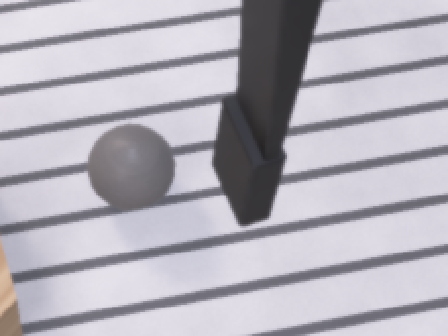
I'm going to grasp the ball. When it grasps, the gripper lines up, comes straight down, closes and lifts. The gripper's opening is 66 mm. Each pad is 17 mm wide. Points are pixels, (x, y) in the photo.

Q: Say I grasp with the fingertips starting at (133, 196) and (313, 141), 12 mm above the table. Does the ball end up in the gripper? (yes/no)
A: no
